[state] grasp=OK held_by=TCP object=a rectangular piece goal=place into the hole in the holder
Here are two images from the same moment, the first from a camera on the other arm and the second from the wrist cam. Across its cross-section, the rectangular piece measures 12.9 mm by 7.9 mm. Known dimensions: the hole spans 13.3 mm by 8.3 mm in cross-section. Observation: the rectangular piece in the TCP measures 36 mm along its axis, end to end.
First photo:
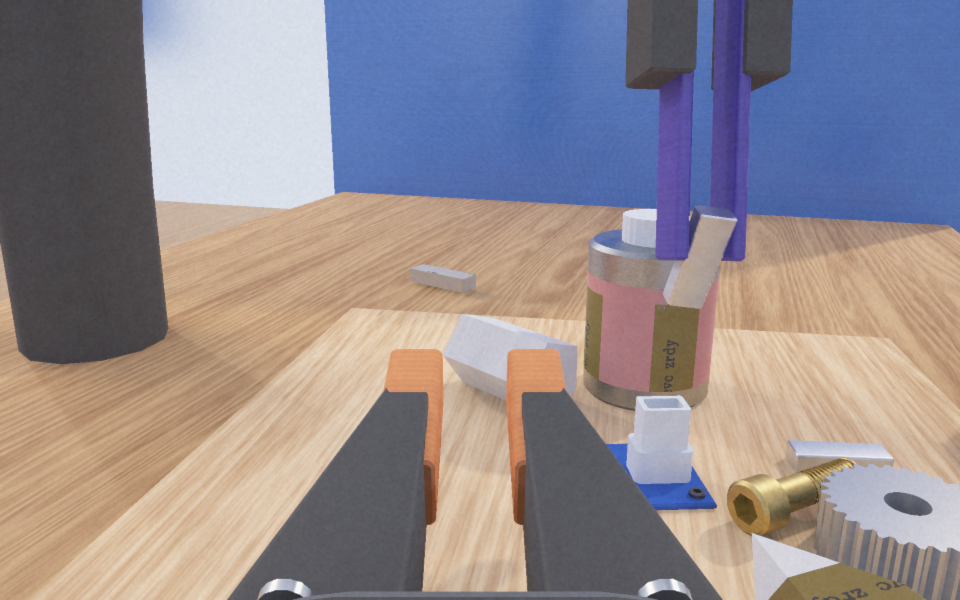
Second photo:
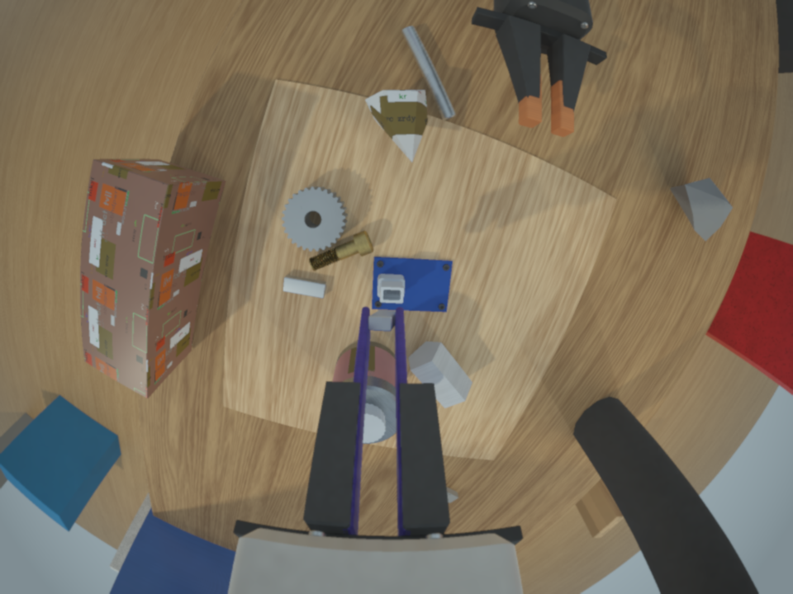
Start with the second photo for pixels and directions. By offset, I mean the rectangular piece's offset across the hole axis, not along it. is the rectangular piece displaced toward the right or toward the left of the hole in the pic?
toward the left
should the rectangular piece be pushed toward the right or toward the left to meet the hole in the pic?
toward the right
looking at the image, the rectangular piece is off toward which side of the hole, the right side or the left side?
the left side
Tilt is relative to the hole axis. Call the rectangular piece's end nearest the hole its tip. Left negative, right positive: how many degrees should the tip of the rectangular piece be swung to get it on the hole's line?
-7°
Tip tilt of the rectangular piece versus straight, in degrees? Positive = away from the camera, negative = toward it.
+17°
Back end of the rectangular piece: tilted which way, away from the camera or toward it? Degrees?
Toward the camera, 17°
